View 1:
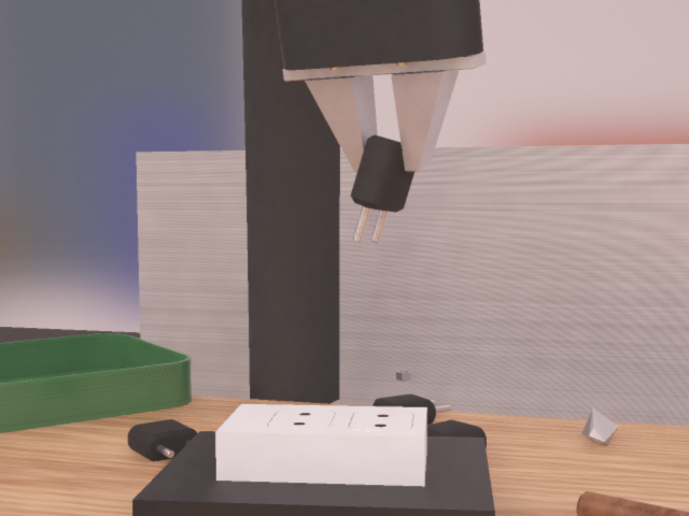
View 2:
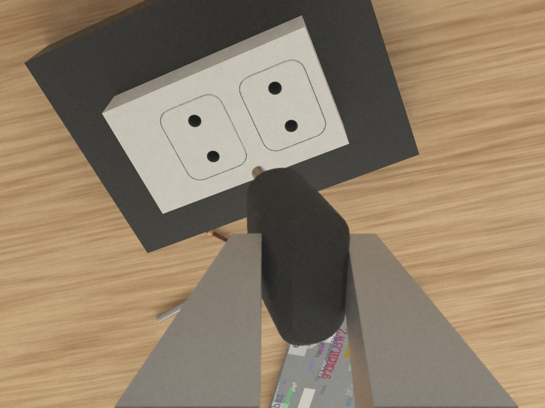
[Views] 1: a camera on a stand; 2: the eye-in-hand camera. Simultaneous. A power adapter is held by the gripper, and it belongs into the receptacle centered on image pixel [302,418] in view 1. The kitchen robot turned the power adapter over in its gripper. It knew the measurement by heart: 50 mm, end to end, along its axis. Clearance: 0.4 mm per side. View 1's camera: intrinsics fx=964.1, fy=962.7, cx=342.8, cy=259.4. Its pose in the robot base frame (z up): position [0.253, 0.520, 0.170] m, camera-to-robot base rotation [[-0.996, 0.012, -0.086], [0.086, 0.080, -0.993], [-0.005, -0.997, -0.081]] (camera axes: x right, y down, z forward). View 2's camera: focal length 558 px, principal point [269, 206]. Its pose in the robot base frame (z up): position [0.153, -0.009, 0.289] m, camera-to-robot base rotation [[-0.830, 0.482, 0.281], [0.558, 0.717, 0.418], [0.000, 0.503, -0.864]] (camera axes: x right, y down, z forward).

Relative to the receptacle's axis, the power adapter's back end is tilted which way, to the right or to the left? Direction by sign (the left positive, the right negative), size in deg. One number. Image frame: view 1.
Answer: -17
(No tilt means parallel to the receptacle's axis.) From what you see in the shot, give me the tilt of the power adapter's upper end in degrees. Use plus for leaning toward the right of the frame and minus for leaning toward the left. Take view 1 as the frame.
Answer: 17°
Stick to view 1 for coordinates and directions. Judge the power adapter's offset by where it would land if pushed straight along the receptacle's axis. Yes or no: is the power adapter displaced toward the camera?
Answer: No
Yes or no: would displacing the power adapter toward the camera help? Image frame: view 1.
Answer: Yes
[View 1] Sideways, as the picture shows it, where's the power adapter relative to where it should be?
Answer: Too far right
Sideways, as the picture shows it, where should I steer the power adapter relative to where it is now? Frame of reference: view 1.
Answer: Further left
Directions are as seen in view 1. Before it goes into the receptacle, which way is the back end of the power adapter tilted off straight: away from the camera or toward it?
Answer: The back end is tilted 4° toward the camera.
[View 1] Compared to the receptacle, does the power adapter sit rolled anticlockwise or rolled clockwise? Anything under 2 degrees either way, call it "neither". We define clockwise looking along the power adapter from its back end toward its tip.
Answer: Clockwise
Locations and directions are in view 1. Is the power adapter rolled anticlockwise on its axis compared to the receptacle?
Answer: No
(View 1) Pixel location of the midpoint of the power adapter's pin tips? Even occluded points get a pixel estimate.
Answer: [365, 241]
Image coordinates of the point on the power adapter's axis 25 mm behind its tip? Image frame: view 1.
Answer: [380, 191]
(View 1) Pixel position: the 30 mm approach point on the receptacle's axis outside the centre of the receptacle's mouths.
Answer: [301, 358]
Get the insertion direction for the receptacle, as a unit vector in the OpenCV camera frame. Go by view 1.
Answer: [0.01, 1.00, 0.08]
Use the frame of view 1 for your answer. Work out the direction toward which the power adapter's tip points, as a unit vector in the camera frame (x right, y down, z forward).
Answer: [-0.28, 0.95, 0.14]
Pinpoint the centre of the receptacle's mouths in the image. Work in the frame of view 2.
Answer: [204, 139]
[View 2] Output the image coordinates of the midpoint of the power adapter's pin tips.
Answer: [258, 201]
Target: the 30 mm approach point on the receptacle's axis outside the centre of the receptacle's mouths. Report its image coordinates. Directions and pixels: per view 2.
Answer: [196, 168]
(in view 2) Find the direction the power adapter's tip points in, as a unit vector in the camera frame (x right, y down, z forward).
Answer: [-0.28, -0.41, 0.87]
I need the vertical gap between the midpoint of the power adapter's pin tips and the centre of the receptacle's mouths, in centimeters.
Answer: 8.7
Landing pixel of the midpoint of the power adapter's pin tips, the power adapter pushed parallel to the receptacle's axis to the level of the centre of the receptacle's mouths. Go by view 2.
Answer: [262, 103]
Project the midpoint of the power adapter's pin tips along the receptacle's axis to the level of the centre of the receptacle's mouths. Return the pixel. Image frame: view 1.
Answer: [366, 417]
